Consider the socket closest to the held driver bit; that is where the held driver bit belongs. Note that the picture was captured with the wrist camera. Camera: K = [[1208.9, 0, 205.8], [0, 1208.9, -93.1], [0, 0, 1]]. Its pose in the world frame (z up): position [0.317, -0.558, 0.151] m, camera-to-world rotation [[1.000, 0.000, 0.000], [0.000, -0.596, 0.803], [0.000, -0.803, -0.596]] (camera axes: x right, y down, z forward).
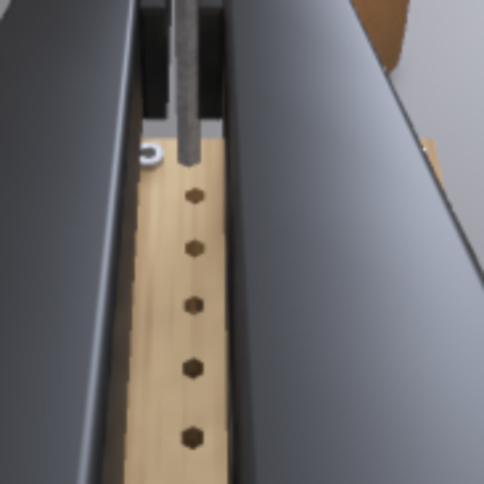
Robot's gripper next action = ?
It's lined up and straight, so push it straight in.
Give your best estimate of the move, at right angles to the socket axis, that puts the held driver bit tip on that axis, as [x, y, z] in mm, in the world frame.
[0.0, 0.0, 0.0]
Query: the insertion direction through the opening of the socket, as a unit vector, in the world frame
[0.00, 0.00, -1.00]
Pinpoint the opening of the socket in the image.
(192, 437)
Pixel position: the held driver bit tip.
(189, 158)
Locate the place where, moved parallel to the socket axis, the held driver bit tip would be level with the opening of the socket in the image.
(192, 437)
